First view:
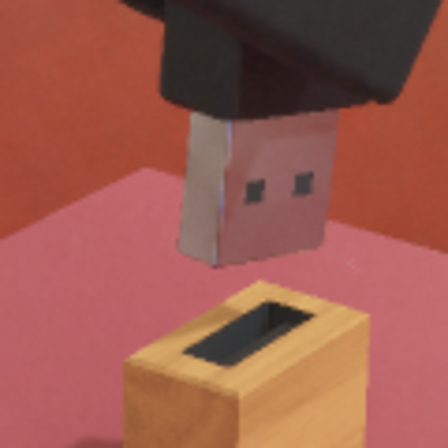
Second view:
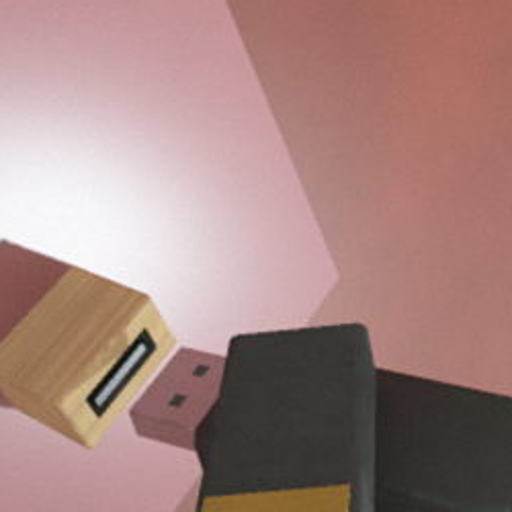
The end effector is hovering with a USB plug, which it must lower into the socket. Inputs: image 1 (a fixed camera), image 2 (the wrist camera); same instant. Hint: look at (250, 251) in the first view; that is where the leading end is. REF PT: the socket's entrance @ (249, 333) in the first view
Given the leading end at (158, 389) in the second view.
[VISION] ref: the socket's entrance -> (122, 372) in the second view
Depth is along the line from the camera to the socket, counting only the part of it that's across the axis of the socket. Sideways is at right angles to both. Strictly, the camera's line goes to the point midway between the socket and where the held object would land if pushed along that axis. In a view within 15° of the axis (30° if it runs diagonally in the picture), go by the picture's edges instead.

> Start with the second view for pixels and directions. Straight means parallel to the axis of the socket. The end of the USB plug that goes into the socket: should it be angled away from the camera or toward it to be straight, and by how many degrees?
Away from the camera, 3°
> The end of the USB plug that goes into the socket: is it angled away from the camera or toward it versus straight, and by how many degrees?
Toward the camera, 3°
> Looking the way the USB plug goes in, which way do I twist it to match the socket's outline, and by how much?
Counterclockwise, 11°
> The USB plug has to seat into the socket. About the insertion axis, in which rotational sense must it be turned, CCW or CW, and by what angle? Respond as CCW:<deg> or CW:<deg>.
CCW:11
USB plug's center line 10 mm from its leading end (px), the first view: (264, 126)
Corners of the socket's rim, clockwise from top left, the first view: (178, 352), (268, 299), (317, 314), (229, 369)
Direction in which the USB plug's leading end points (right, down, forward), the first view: [-0.10, 0.94, 0.33]
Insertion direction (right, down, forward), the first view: [0.00, 0.89, 0.45]
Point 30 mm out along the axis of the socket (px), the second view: (292, 453)
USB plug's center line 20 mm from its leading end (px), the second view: (286, 421)
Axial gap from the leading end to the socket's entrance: 7.1 mm
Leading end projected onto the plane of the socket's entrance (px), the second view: (122, 371)
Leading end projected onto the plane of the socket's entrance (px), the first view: (248, 333)
